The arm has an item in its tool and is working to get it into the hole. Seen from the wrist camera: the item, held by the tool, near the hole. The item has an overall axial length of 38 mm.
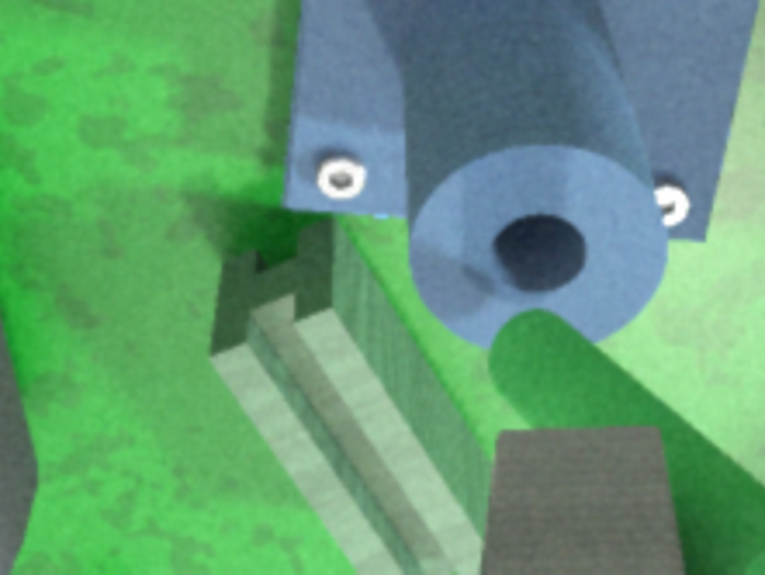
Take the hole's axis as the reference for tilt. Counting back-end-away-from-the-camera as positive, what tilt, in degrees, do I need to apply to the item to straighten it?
21 degrees
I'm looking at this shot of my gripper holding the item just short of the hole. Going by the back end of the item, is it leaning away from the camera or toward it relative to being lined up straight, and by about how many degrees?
Toward the camera, 21°
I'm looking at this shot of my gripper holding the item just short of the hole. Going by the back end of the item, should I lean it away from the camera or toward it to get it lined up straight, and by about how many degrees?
Away from the camera, 21°
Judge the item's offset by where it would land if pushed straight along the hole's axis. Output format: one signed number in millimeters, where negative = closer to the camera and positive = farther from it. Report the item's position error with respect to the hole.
6.0
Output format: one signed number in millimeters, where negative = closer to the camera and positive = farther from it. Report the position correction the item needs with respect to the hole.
-6.0
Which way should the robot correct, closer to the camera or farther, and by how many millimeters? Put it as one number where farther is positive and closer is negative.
-6.0 mm
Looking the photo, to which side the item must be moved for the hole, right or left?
Right
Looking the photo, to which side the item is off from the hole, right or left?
Left
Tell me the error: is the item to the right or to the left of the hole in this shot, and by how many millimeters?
To the left, 1.9 millimeters
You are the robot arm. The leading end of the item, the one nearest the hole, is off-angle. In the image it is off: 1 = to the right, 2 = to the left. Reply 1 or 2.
2
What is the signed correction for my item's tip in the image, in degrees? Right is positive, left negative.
19°
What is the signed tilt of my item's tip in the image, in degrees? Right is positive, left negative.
-19°
